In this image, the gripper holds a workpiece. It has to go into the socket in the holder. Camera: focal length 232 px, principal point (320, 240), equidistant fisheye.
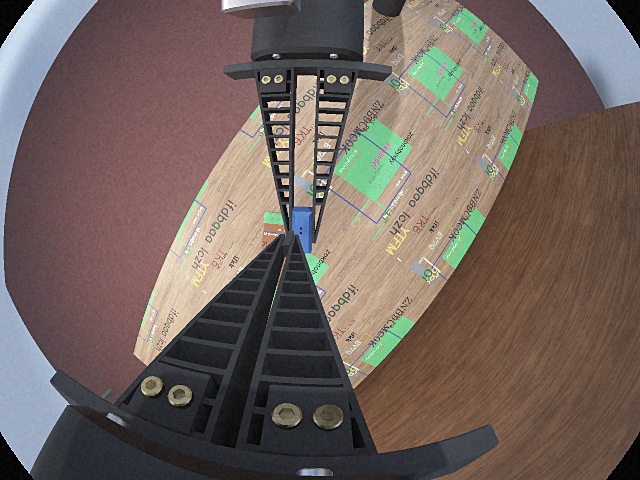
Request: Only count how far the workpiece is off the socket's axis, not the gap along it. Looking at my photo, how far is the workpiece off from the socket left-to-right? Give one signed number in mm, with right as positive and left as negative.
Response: -5.6 mm
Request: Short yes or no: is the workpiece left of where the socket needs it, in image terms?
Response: Yes
